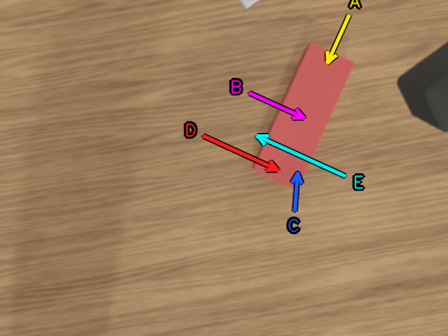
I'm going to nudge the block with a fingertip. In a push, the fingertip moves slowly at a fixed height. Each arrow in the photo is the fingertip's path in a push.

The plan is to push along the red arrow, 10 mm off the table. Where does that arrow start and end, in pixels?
From (203, 136) to (277, 169)

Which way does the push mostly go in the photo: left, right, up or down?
right

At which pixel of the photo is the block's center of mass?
(301, 116)

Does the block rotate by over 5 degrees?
Yes
